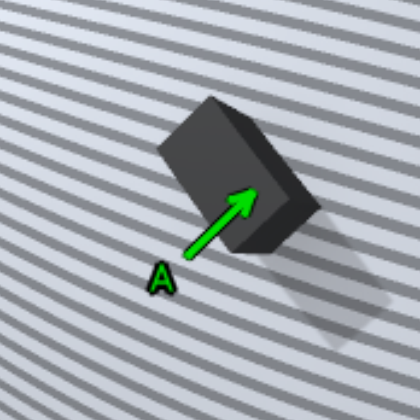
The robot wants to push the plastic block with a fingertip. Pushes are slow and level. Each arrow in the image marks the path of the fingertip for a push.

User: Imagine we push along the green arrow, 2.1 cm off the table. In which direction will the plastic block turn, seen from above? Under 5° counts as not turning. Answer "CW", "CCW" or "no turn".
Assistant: CCW
